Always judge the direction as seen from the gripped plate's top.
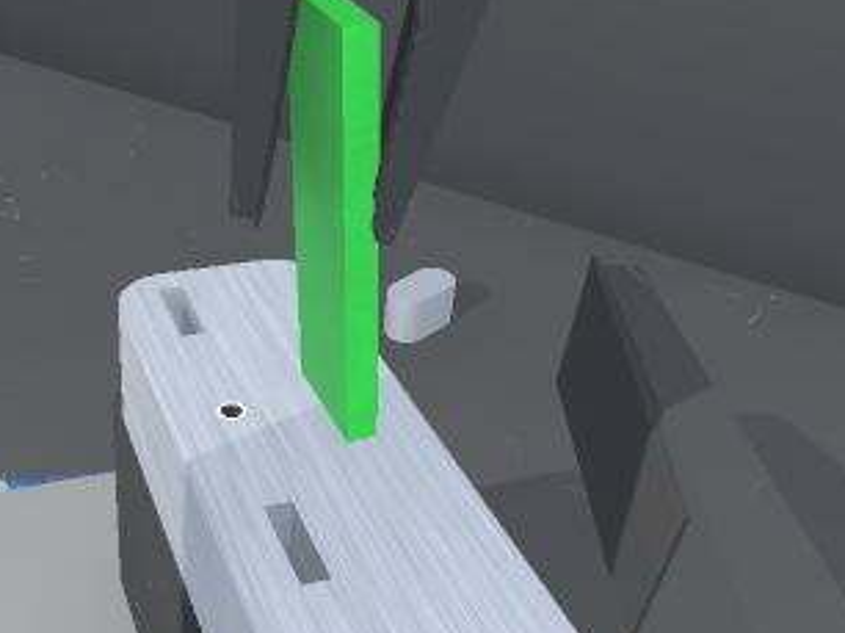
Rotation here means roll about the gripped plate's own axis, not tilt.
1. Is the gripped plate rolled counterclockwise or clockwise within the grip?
counterclockwise
